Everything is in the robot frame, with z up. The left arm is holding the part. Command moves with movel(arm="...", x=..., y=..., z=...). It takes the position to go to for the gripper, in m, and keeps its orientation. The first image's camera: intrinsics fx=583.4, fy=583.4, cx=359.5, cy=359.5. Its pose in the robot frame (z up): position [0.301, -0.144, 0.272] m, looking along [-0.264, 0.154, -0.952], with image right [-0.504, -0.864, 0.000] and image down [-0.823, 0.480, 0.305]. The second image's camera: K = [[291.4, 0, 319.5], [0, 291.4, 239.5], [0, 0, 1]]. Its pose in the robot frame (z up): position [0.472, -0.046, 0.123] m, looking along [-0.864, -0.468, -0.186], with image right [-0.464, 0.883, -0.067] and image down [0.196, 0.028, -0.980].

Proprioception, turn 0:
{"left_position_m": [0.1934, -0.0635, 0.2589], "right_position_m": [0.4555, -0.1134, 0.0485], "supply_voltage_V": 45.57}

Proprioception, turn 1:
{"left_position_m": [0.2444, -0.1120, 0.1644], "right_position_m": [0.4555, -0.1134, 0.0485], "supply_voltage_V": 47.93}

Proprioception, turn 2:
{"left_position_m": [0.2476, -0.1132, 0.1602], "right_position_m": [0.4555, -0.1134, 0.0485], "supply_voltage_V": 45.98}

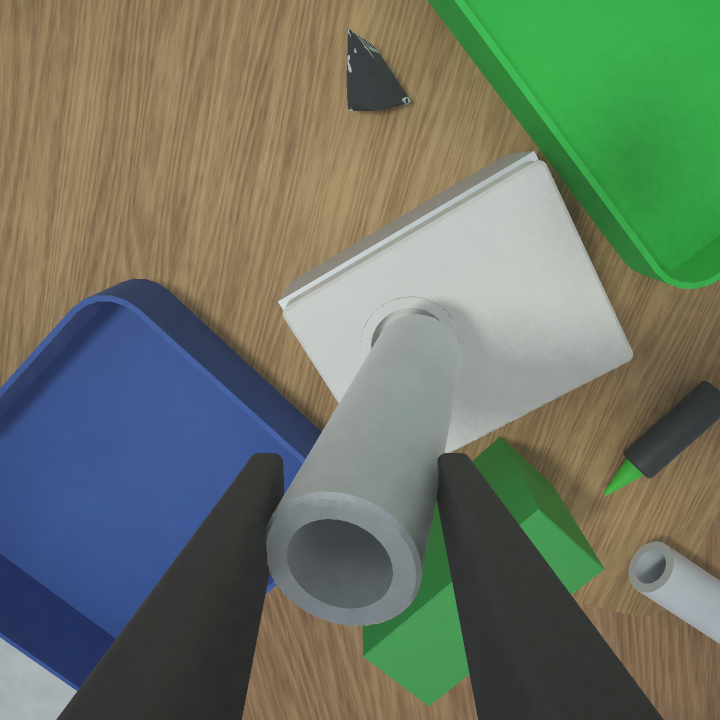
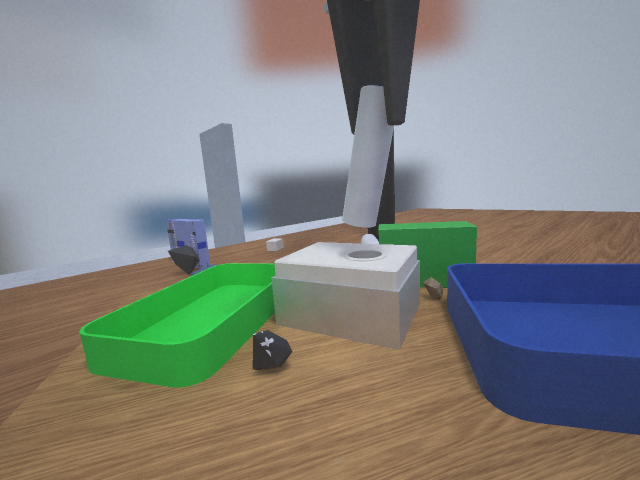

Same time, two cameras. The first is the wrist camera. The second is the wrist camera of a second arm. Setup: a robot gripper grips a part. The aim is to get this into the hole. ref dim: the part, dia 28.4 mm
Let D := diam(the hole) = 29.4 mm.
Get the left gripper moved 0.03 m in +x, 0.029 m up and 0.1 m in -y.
movel(arm="left", x=0.2776, y=-0.2132, z=0.1892)
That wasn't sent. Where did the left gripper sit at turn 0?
[0.1934, -0.0635, 0.2589]
